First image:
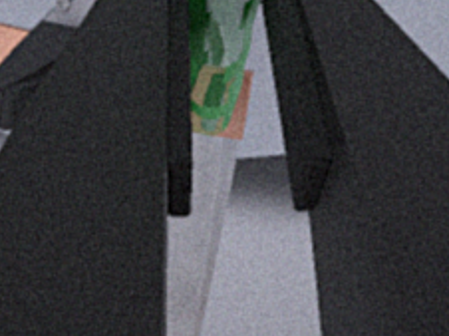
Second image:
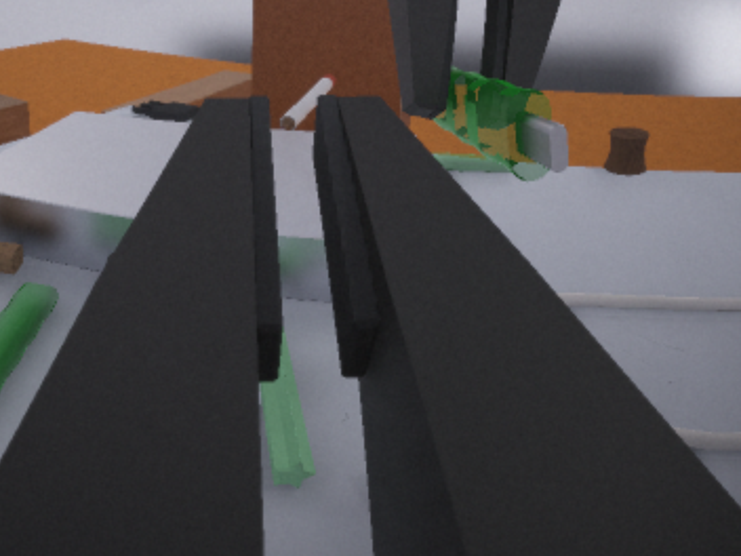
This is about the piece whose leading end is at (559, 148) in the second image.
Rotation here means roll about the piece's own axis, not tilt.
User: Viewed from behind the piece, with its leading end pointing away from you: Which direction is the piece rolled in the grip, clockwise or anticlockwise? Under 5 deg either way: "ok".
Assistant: clockwise
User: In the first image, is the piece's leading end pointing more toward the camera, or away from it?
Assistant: away
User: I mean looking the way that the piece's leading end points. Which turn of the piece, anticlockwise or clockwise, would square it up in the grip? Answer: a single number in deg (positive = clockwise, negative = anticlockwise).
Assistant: -19
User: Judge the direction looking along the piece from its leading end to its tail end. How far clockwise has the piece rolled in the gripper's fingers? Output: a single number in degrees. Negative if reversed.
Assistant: -19
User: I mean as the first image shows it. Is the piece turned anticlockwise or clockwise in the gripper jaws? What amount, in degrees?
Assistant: clockwise, 19 deg
